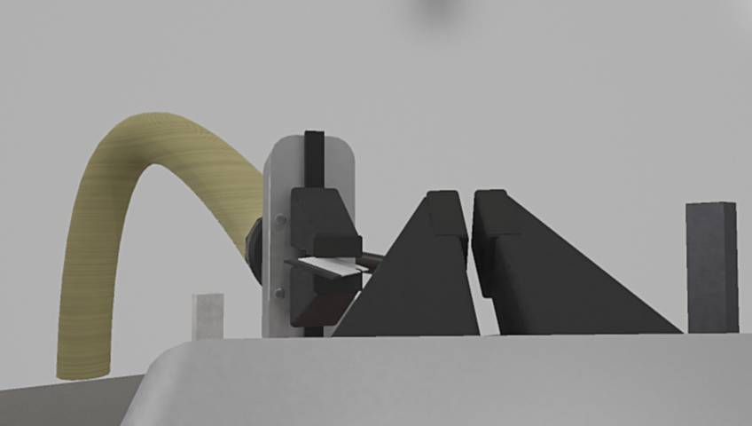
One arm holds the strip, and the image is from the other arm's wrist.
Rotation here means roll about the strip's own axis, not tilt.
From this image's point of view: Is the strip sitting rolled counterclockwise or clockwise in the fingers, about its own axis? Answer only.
Clockwise
